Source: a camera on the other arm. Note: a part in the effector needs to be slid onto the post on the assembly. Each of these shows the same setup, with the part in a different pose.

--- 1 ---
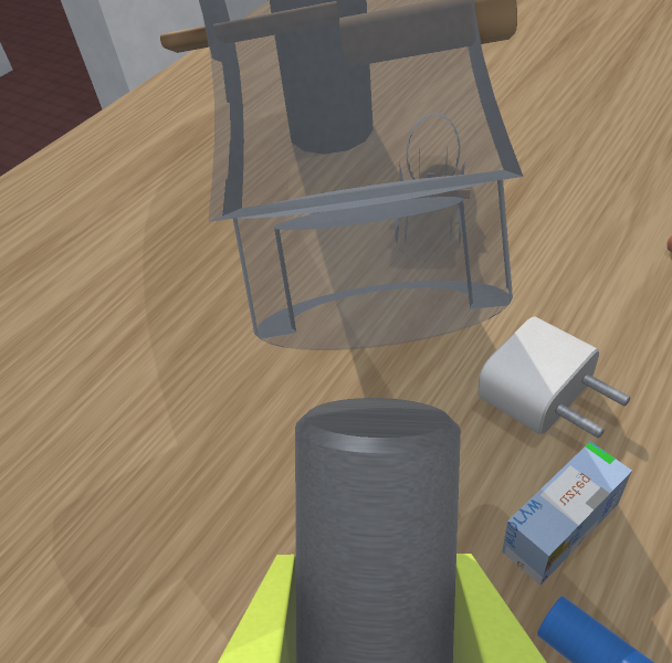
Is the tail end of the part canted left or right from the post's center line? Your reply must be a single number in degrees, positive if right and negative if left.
-8
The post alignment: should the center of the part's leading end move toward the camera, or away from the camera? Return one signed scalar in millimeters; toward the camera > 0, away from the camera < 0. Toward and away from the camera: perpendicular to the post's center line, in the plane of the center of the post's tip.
-5
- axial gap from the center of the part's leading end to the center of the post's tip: 15 mm

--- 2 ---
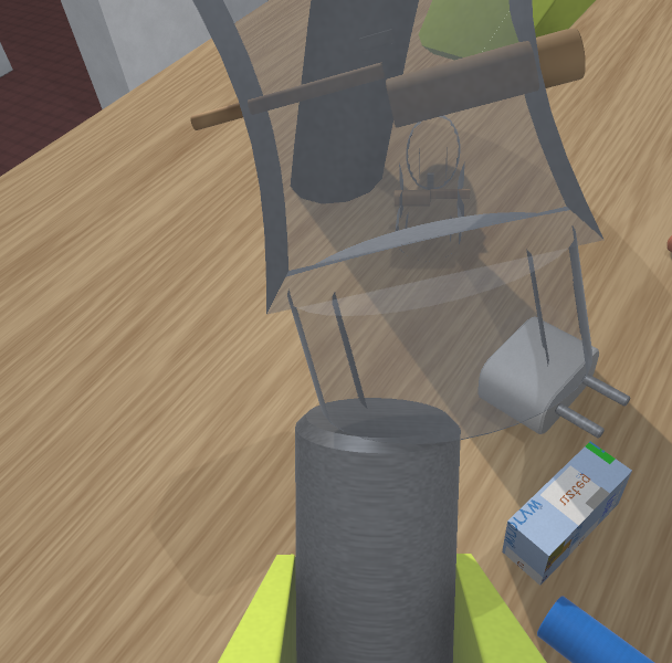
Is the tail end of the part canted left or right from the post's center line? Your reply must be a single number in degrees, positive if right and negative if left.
-13
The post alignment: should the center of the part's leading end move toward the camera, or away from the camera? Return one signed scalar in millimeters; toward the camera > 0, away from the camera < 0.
-9
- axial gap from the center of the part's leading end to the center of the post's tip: 8 mm

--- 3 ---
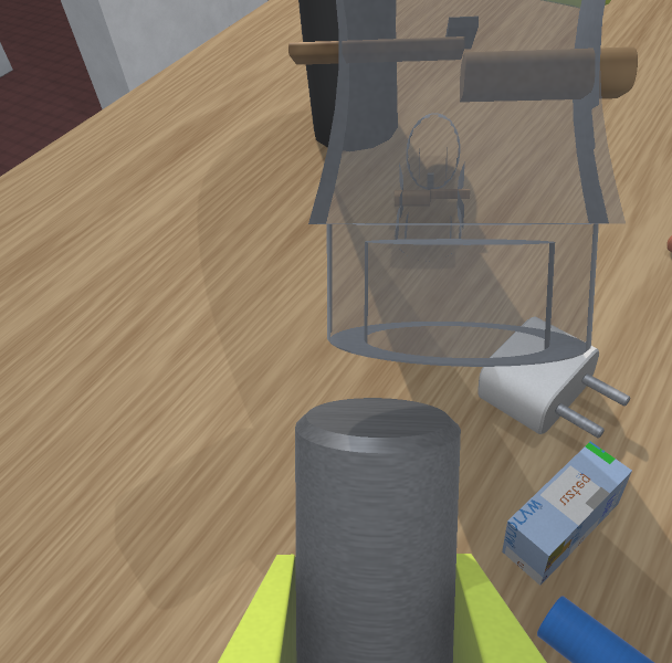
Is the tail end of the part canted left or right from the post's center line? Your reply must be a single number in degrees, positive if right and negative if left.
0
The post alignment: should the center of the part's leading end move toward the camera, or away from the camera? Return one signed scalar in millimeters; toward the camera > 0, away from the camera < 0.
-4
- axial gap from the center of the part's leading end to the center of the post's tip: 11 mm

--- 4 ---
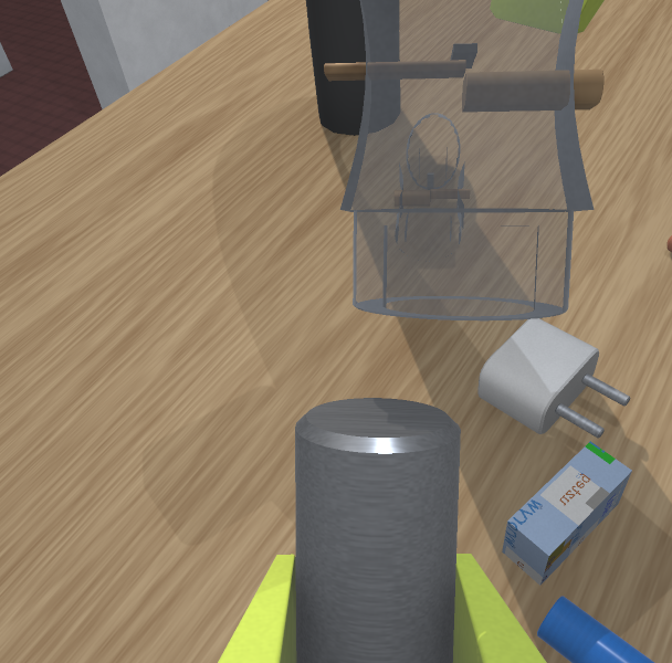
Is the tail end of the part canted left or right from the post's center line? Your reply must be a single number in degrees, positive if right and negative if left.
0
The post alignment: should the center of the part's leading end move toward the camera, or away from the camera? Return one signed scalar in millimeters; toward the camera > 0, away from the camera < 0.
15
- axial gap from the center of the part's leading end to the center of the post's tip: 13 mm

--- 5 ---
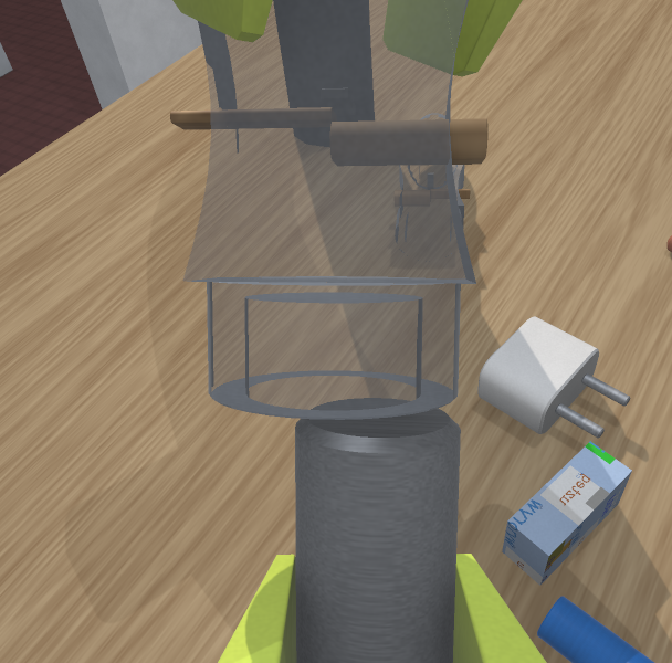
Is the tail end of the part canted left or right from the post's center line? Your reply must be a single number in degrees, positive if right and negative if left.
0
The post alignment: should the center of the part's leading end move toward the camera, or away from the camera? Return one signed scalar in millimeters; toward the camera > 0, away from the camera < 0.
-3
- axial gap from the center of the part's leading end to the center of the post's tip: 4 mm

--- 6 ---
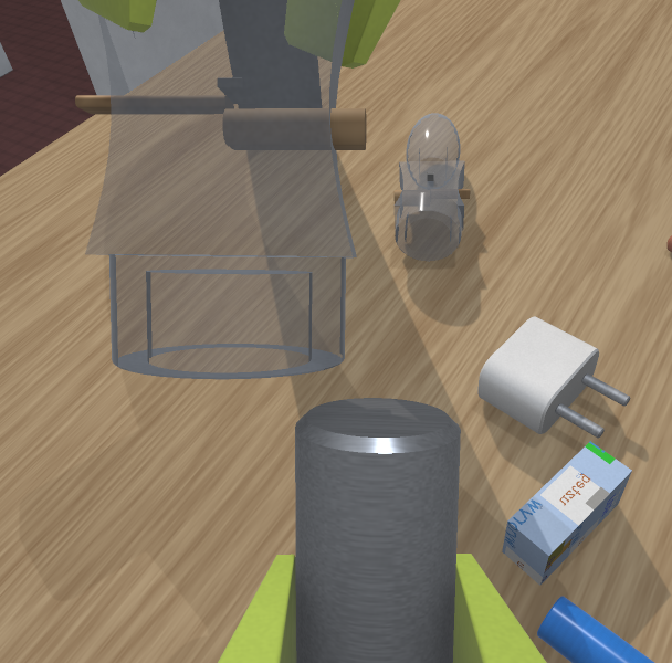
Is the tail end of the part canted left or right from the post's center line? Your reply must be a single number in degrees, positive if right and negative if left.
1
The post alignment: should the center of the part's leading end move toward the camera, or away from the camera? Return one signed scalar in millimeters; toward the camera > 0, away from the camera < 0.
5
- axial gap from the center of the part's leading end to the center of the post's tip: 7 mm

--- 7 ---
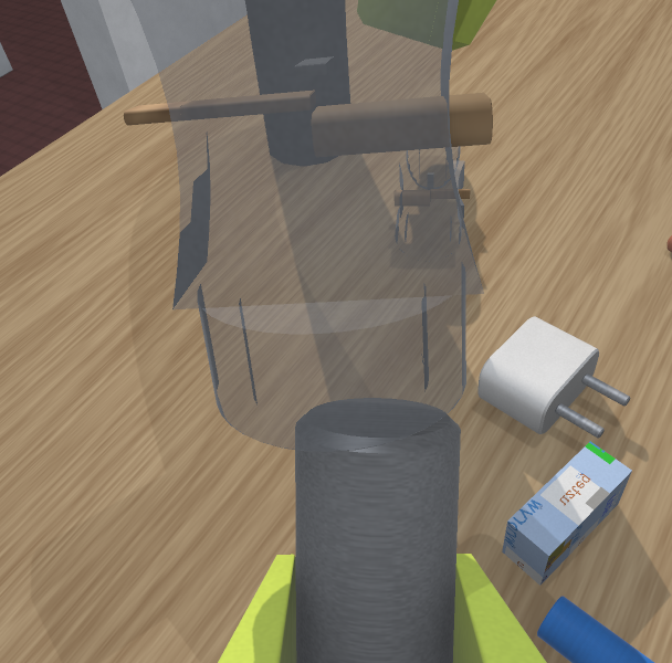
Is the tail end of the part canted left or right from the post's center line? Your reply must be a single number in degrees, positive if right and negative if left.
-5
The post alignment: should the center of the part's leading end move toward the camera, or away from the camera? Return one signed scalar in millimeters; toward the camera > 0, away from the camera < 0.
-4
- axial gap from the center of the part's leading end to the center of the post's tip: 6 mm

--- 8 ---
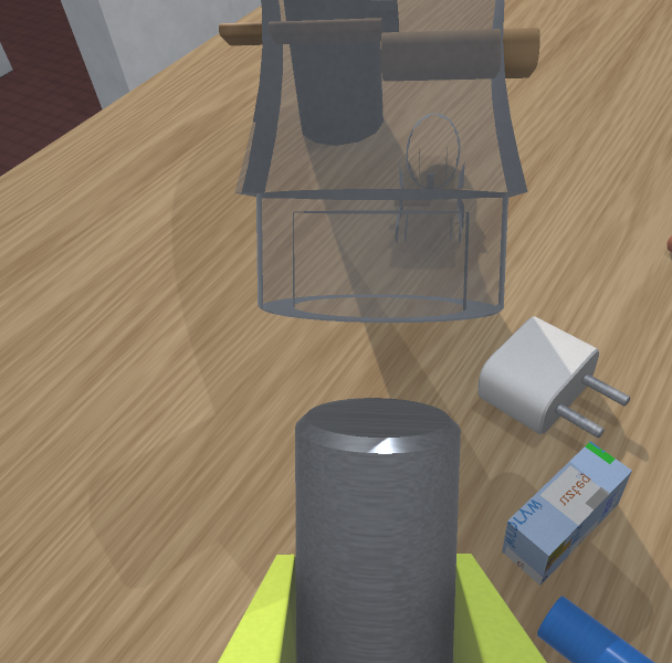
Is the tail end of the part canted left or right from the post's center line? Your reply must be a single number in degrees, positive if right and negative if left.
0
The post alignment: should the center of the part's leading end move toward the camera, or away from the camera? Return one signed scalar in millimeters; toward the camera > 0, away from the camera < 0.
0
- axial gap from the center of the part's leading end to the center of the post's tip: 15 mm
